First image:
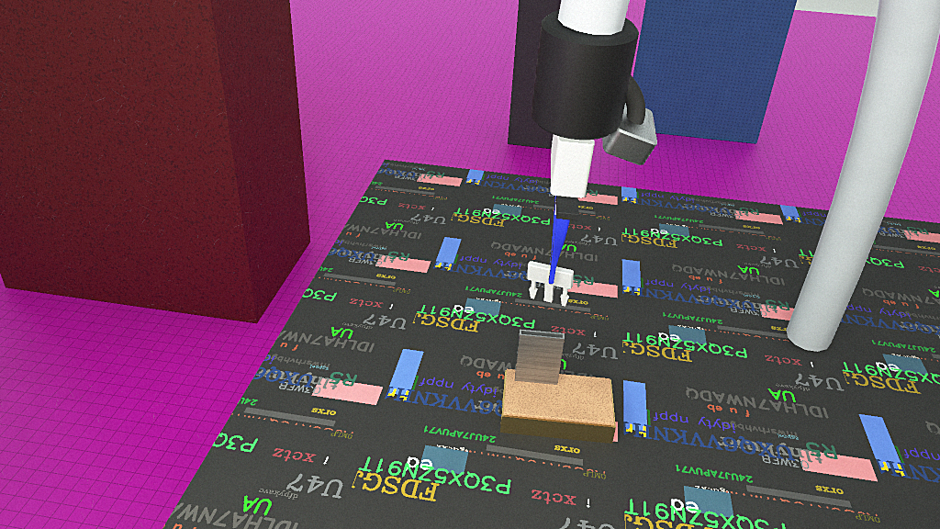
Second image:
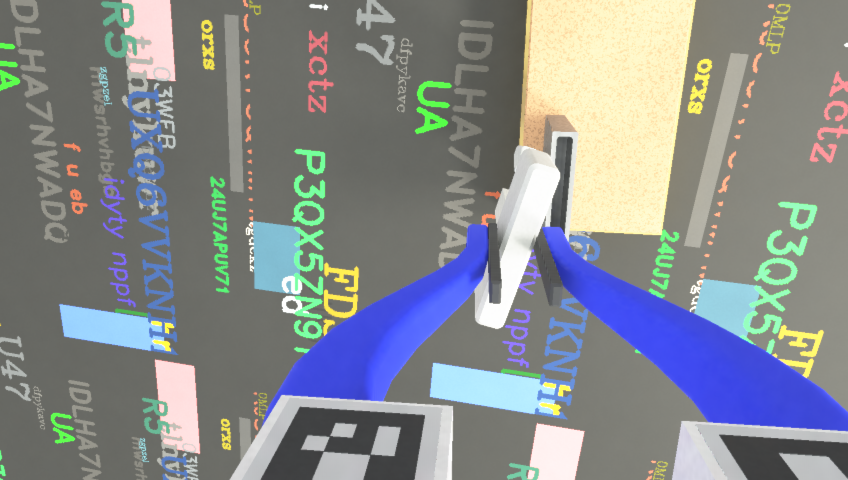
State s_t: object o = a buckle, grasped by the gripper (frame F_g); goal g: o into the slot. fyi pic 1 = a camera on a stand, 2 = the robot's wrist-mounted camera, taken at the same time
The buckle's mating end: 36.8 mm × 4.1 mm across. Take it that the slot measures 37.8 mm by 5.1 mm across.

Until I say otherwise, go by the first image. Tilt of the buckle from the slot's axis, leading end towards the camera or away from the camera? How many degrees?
5.3° away
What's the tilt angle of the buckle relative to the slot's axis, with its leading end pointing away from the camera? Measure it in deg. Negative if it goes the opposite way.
5.3
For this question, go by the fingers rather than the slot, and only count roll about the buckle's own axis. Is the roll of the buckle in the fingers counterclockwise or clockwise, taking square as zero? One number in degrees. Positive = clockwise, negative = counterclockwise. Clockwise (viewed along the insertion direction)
15.6
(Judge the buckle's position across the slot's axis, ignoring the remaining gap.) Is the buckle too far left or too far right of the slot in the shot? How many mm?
Right, 2.0 mm
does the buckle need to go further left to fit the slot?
yes
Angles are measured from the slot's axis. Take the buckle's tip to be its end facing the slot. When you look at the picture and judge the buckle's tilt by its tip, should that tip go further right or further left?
The tip should go further left.
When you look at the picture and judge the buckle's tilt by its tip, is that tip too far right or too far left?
The tip is too far right.
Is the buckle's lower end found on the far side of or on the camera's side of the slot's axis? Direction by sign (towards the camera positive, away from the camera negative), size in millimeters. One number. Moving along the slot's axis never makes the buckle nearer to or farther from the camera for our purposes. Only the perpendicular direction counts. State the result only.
-17.6
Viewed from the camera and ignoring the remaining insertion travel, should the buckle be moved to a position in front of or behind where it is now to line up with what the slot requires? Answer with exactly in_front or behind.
in_front
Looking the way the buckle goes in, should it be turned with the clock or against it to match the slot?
Against it
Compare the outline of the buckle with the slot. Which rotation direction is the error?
Clockwise
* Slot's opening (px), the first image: x=541, y=334
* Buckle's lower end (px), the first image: x=548, y=300
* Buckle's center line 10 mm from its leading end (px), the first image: x=549, y=292
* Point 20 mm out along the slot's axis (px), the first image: x=544, y=316
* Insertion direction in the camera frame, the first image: [-0.05, 0.83, 0.56]
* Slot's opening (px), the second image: x=560, y=194
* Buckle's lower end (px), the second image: x=505, y=201
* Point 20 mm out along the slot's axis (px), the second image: x=564, y=210
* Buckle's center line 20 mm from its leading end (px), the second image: x=509, y=224
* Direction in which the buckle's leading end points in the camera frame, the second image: [0.08, -0.36, 0.93]
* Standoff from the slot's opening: 25.4 mm
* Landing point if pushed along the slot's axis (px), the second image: x=507, y=182
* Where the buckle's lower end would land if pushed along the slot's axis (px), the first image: x=545, y=322
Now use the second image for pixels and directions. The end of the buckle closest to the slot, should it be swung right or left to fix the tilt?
It should be swung right.
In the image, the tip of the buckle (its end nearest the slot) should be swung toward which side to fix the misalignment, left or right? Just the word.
right
